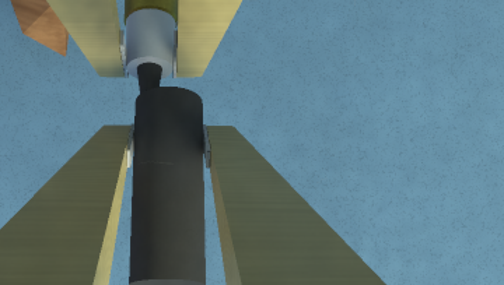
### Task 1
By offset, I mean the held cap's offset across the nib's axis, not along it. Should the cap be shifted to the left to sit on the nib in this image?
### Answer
Yes
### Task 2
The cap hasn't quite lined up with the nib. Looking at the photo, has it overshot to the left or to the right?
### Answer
It has overshot to the right.
